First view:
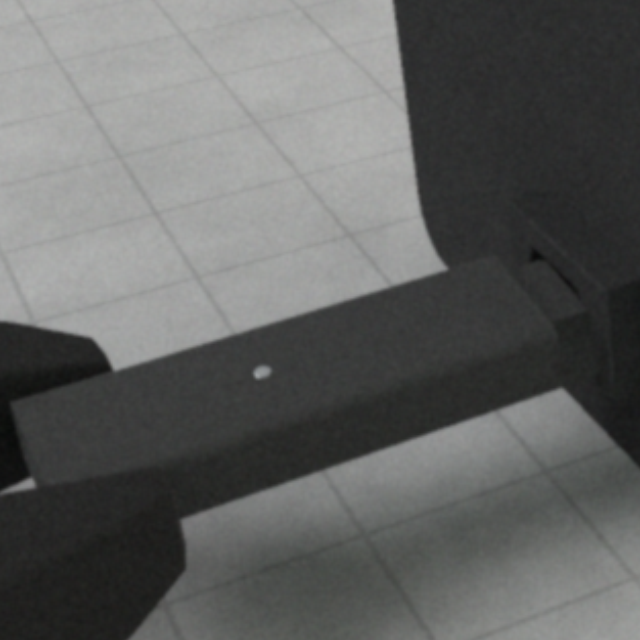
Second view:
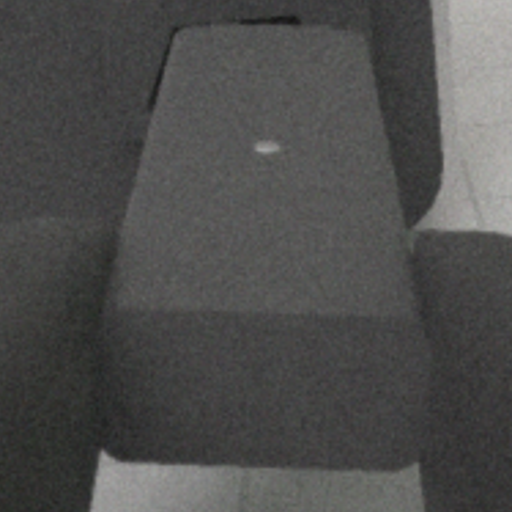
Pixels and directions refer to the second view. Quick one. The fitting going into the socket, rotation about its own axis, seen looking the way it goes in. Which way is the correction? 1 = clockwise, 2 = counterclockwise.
2

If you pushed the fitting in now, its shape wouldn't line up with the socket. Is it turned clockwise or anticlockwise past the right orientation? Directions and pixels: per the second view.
It's turned clockwise past it.

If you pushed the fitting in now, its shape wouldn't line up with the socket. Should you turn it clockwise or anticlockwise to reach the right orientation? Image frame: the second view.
Turn it anticlockwise.

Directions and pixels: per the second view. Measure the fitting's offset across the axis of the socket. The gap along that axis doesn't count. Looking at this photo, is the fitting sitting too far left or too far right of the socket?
It's sitting too far right.

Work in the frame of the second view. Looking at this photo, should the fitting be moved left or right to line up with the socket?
It should be moved left.

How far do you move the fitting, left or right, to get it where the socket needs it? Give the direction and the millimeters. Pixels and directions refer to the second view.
3.3 mm left
